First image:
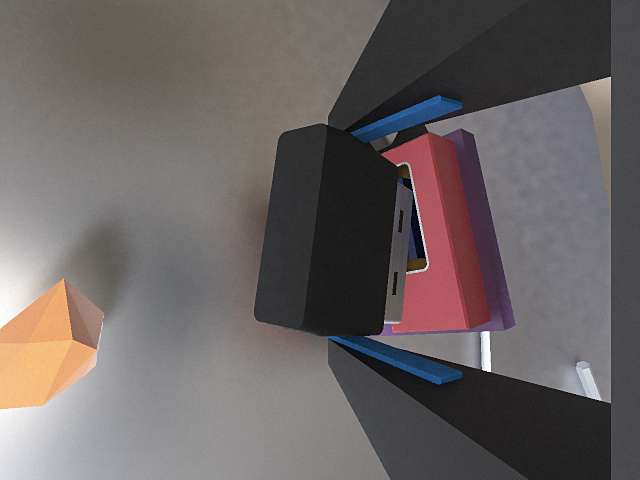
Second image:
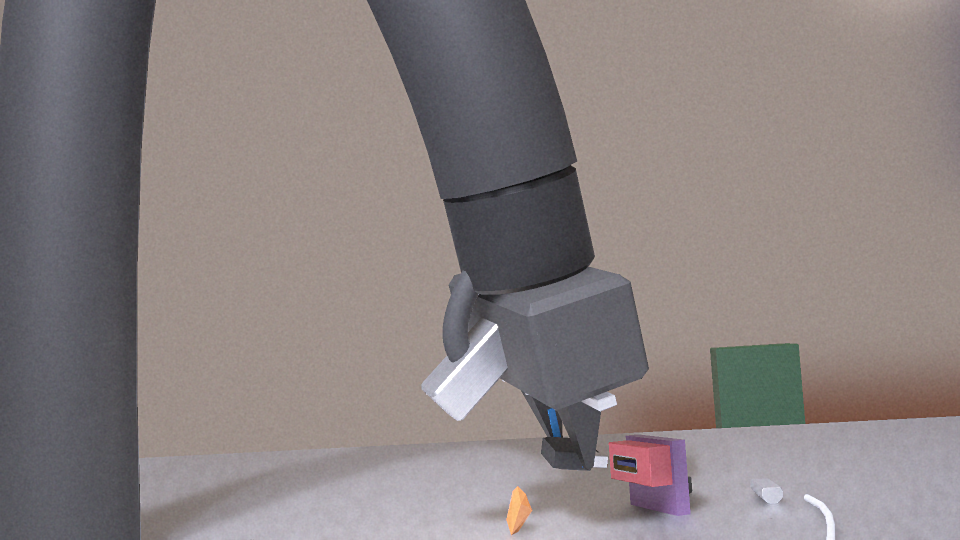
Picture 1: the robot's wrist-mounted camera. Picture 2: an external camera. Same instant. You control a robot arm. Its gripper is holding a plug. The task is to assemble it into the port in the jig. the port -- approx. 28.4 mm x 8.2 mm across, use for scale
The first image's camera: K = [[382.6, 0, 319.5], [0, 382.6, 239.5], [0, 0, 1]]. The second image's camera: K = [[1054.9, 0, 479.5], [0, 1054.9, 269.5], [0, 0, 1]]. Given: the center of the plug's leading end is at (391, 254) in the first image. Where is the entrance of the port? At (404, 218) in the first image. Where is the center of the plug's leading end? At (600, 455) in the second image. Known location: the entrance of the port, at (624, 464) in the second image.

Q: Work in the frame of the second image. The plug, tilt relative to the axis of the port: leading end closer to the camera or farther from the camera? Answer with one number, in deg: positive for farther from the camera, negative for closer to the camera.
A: -8

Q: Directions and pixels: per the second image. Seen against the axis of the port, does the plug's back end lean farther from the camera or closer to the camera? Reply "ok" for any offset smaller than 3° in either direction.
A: Farther

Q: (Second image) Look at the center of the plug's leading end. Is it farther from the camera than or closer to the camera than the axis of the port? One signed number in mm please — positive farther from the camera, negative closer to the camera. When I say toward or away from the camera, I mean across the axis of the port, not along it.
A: -11.8

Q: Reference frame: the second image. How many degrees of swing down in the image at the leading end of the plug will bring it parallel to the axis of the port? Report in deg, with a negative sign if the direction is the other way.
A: -9

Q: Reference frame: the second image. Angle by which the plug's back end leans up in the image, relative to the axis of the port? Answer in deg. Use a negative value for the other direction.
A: 9

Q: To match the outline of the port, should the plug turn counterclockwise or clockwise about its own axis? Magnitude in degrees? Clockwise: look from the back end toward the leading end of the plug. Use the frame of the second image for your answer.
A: 12° counterclockwise
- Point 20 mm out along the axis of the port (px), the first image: (356, 214)
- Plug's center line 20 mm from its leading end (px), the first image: (335, 237)
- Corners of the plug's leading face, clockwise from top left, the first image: (381, 192), (414, 189), (401, 324), (368, 319)
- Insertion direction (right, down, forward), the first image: [0.70, 0.00, 0.71]
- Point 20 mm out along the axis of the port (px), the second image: (594, 467)
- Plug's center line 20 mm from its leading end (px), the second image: (567, 453)
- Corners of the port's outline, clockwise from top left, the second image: (613, 455), (636, 458), (637, 473), (614, 469)
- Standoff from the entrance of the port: 20.9 mm
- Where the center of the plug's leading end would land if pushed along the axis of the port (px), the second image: (632, 451)
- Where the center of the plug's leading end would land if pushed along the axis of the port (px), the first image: (439, 252)
